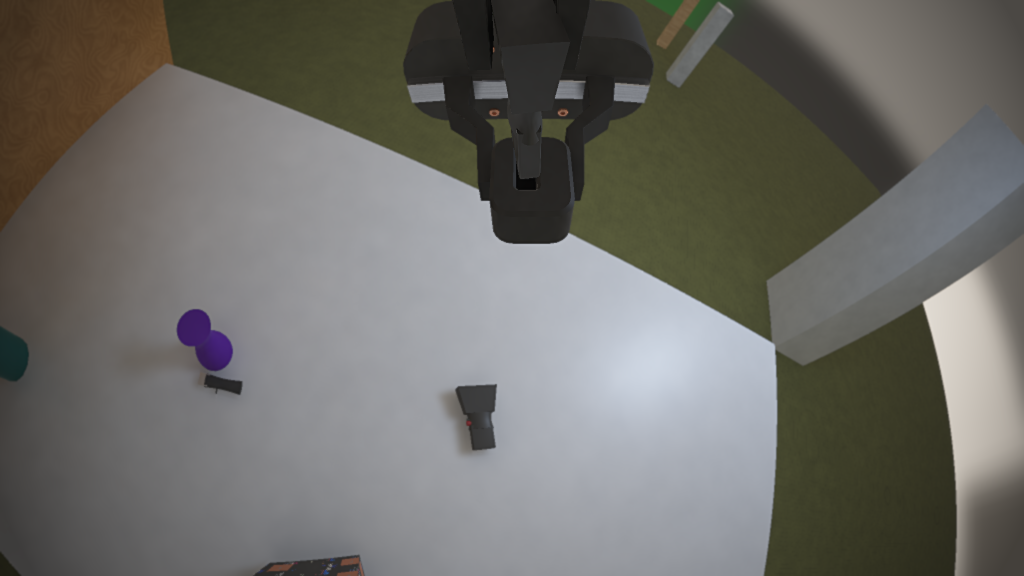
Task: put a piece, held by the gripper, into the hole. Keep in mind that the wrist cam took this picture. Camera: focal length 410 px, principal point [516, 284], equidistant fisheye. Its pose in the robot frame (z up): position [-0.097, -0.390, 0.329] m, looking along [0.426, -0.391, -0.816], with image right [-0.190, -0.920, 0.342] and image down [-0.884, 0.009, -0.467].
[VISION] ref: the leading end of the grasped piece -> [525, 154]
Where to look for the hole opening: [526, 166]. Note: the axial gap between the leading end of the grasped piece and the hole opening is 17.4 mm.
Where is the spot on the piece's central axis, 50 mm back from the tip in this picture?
[522, 10]
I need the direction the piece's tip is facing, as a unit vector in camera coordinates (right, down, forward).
[0.03, 0.36, 0.93]
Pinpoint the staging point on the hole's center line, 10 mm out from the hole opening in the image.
[526, 146]
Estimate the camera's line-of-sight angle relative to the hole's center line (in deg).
42 deg
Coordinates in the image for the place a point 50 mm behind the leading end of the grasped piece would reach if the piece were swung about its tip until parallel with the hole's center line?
[525, 2]
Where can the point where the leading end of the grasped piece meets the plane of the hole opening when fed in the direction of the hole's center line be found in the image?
[525, 190]
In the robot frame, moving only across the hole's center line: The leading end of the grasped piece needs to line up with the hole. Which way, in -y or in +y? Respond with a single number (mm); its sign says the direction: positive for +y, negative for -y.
-2.6
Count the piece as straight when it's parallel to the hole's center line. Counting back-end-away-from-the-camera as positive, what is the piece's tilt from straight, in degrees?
-5 degrees
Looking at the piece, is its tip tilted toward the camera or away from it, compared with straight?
away
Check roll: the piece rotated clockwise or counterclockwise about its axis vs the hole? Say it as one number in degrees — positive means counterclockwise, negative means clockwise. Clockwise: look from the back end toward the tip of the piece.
8
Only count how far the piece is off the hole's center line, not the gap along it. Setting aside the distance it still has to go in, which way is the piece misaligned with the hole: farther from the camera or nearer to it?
Nearer
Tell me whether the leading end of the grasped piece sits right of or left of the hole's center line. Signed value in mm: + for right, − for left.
-0.5
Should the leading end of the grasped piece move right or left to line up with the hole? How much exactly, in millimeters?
Right, 0.5 mm
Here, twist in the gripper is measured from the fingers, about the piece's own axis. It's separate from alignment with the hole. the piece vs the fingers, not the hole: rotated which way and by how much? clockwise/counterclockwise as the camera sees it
counterclockwise, 8°
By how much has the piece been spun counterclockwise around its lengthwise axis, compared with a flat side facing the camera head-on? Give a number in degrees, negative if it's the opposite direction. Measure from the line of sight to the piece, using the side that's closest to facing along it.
8
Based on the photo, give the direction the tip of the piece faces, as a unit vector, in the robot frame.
[0.08, -0.39, -0.92]
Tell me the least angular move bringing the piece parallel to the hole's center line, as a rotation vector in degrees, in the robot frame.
[2, 4, -2]
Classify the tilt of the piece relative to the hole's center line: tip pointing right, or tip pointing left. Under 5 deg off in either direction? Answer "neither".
neither
